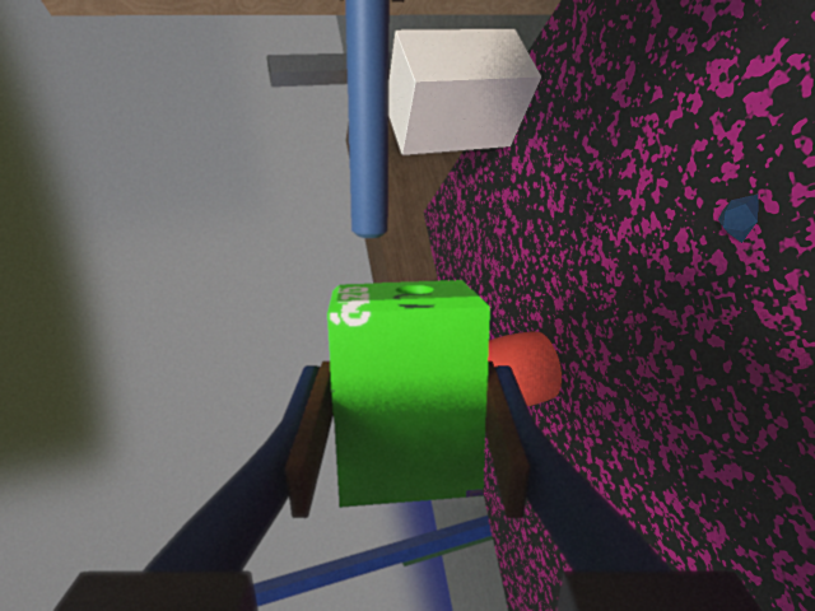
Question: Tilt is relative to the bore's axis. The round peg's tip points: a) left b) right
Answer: a
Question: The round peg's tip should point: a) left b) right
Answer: b
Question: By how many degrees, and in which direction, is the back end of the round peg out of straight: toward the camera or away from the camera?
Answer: 8°, toward the camera
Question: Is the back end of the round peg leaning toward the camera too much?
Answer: Yes
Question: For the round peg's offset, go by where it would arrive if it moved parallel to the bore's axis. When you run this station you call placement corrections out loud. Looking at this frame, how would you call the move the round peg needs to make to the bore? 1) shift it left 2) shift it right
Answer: 2
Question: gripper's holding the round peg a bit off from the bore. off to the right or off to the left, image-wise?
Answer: to the left
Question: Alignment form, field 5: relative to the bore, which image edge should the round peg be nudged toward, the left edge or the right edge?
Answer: Right edge
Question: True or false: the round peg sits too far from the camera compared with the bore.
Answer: False
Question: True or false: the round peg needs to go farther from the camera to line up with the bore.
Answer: True
